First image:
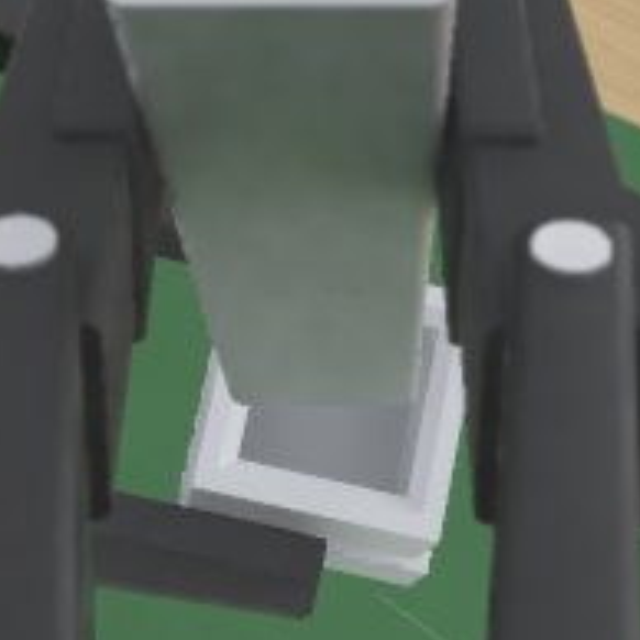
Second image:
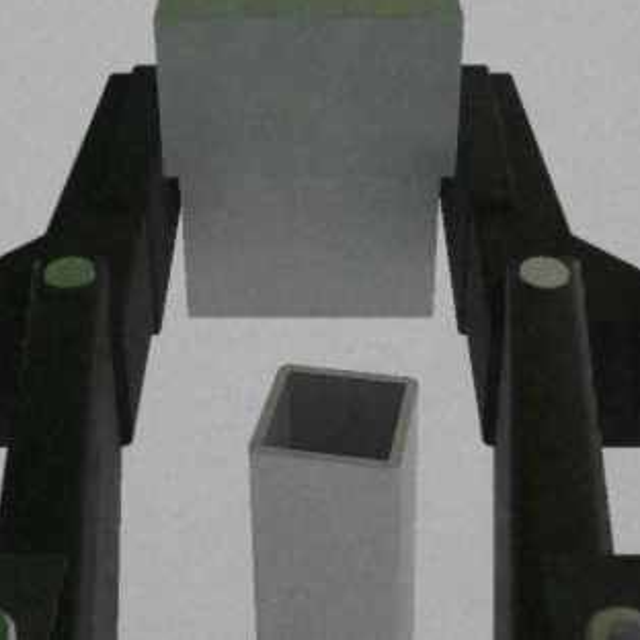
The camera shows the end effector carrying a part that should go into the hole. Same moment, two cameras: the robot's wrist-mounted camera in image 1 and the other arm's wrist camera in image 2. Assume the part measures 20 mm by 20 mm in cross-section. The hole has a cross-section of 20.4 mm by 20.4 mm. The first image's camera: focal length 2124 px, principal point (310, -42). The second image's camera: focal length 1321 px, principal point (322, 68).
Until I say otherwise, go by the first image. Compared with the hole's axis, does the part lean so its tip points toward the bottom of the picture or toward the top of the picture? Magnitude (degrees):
down, 2°
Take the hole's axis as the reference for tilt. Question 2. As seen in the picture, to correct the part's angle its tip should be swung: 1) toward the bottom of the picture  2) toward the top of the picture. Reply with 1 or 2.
2
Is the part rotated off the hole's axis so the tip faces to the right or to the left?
right
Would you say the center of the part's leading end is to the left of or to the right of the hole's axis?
left
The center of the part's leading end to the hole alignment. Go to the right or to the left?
right
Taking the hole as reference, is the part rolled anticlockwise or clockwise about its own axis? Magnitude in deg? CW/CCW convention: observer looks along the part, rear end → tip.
anticlockwise, 11°
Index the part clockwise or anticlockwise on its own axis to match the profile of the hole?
clockwise
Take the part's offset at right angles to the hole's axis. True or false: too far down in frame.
False
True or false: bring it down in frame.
True
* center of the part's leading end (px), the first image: (323, 312)
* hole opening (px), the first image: (341, 389)
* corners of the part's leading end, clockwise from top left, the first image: (233, 222), (415, 222), (417, 406), (228, 405)
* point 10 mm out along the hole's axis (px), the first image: (348, 375)
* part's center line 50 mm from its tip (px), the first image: (311, 177)
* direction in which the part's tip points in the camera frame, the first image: [0.03, 0.39, 0.92]
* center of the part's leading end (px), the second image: (336, 413)
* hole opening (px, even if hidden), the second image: (311, 245)
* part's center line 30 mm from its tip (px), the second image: (338, 585)
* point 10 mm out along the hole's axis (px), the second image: (311, 306)
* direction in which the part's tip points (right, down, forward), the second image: [-0.01, -0.92, -0.38]
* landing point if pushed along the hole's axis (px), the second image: (337, 267)
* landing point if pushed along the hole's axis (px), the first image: (307, 353)
